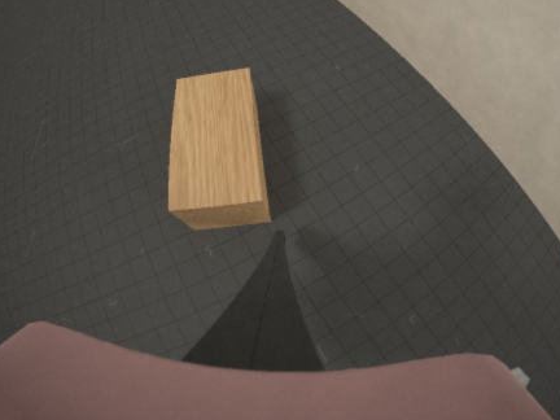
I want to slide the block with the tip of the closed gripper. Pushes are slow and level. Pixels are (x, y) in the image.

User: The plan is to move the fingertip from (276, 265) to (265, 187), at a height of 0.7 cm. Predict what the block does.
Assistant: It slides, and turns counterclockwise by about 15° (seen from above).
